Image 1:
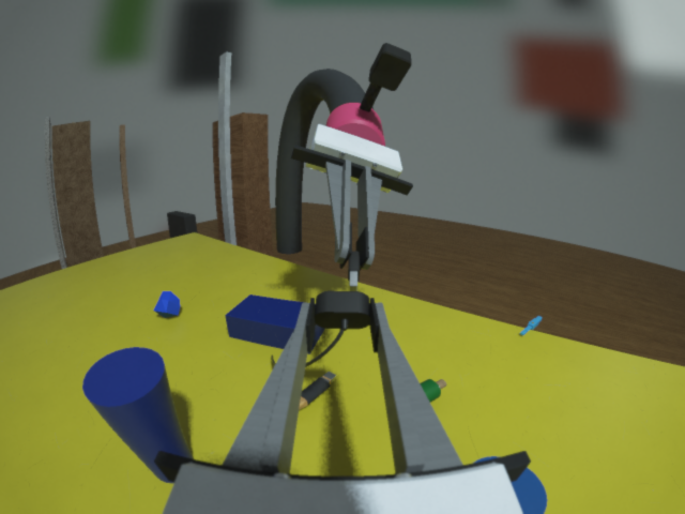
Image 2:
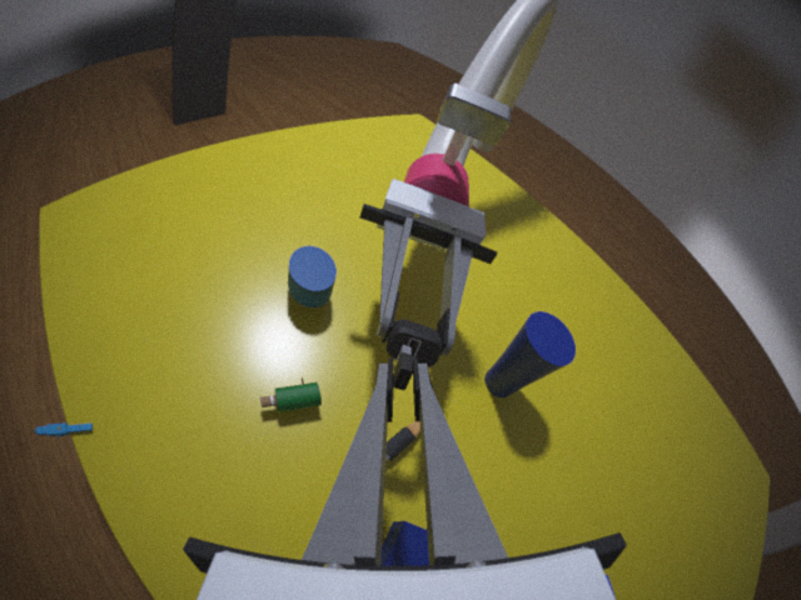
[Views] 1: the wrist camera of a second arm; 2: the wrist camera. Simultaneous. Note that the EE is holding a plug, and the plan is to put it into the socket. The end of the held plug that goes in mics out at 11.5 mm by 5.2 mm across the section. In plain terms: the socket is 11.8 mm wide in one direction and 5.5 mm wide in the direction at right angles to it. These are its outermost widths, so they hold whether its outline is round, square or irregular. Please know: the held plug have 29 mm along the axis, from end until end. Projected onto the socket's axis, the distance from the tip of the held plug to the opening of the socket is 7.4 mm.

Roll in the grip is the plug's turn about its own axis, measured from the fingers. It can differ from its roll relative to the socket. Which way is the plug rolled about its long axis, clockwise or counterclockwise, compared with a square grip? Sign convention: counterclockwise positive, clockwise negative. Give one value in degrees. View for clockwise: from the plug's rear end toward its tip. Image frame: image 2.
-20
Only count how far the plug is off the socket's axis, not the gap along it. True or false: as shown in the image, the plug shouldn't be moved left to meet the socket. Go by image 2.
True
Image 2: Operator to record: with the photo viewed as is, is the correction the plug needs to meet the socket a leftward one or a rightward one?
Rightward
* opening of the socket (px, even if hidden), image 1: (345, 298)
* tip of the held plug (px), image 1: (353, 290)
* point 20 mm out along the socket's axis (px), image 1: (346, 273)
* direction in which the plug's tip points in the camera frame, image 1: [-0.04, 0.76, -0.65]
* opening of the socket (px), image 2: (412, 348)
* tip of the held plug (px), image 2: (403, 354)
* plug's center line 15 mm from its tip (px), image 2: (403, 366)
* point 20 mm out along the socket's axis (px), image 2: (413, 364)
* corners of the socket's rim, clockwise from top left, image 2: (411, 339), (419, 342), (412, 358), (404, 355)
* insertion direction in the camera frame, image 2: [0.01, -0.31, 0.95]
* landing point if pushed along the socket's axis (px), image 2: (403, 348)
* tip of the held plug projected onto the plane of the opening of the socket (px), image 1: (353, 300)
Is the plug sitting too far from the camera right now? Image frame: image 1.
Yes
